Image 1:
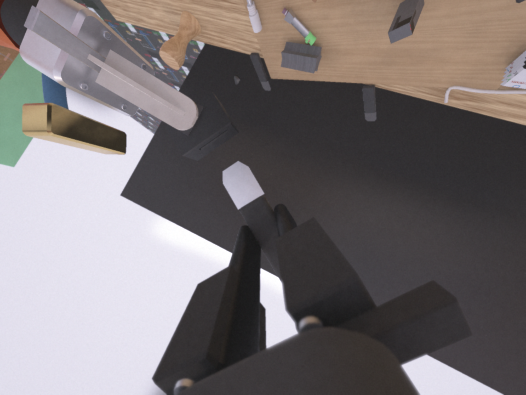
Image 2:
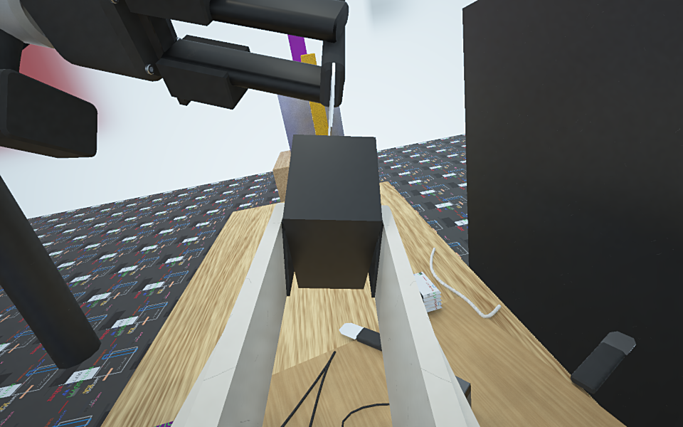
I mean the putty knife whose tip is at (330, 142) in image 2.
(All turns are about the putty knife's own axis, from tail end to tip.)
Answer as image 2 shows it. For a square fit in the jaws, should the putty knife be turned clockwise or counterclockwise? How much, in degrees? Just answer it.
3.0 degrees counterclockwise
